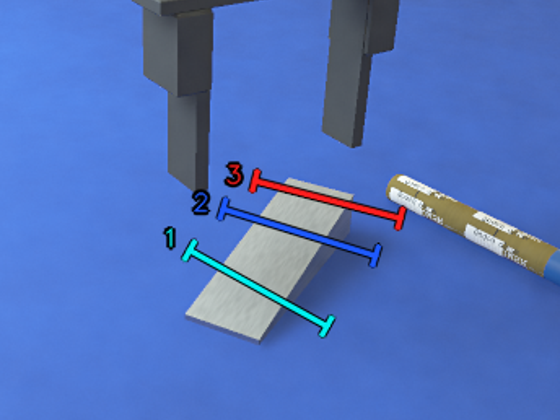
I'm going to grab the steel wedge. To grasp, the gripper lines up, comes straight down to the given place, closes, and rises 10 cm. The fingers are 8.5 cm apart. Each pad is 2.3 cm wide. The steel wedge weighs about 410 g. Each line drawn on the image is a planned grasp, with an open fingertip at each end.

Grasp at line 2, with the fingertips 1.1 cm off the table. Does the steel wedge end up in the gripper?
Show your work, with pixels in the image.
Open fingertips: (223, 208) and (375, 255)
Way in: clear.
The fingers overlap it by 0.8 cm from their tips.
Width at the pads: 3.6 cm
Once gripped, the pads press on it head-on.
Weight: about 410 g
Center of mass: (287, 245), 1.0 cm horizontally from the middle of where it's gripped
The pads can hold that.
Answer: Yes
